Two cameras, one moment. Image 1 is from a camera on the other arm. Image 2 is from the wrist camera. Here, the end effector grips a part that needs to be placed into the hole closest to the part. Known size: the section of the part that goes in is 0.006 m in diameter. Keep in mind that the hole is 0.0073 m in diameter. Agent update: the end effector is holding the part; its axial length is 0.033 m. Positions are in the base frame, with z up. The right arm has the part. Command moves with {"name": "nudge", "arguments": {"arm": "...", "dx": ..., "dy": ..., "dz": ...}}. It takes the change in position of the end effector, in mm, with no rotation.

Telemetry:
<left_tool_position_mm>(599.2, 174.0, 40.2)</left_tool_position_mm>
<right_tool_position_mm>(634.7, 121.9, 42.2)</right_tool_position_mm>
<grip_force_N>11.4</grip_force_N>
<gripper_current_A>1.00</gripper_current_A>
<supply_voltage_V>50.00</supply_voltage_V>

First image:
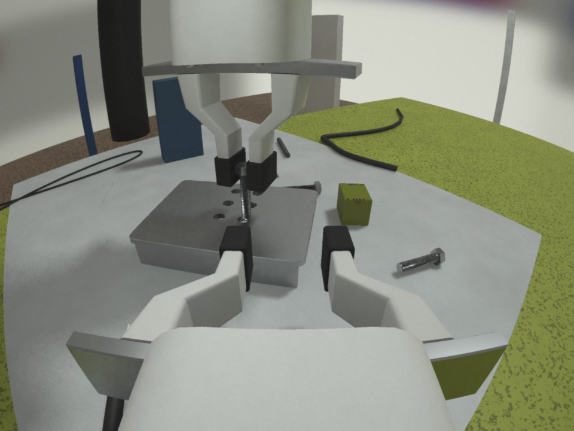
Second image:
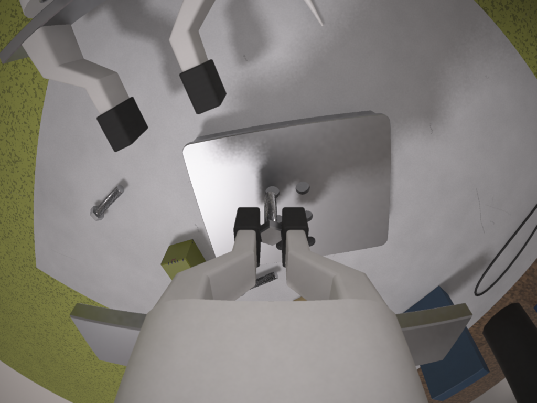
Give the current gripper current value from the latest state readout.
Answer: 1.00 A

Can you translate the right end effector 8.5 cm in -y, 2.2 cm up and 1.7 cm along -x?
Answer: {"name": "nudge", "arguments": {"arm": "right", "dx": -17.0, "dy": -85.0, "dz": 22.0}}

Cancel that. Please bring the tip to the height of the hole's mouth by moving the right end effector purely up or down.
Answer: {"name": "nudge", "arguments": {"arm": "right", "dx": 0.0, "dy": 0.0, "dz": -0.3}}
